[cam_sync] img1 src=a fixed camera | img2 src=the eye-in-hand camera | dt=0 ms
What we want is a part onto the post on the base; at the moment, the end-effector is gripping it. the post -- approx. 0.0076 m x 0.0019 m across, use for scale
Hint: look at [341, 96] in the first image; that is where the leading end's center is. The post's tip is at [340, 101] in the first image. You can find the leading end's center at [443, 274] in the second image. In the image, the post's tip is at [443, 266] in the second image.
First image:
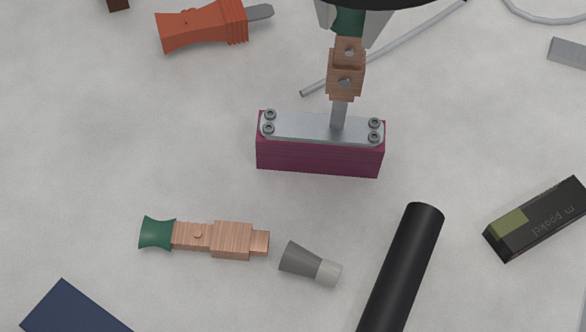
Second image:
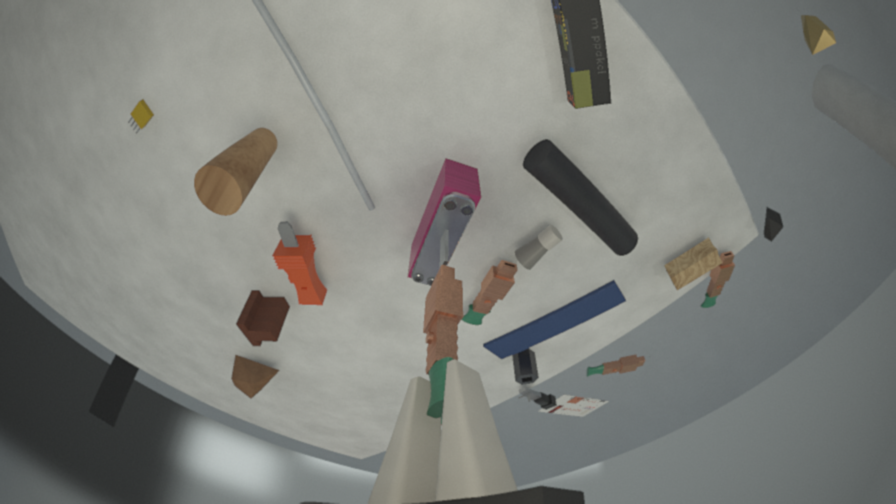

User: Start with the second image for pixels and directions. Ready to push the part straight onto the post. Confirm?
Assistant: Yes. It's lined up and straight, so push it straight on.
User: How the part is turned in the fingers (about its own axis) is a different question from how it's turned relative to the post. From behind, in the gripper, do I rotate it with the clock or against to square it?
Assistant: with
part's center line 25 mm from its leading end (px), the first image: [346, 65]
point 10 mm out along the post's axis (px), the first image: [342, 90]
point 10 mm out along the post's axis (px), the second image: [443, 281]
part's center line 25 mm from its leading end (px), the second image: [442, 316]
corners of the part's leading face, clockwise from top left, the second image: [441, 263], [455, 267], [446, 284], [433, 281]
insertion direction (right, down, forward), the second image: [0.01, -0.66, 0.75]
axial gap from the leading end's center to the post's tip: 5.3 mm
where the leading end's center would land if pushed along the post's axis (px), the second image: [444, 266]
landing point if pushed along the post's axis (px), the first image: [340, 102]
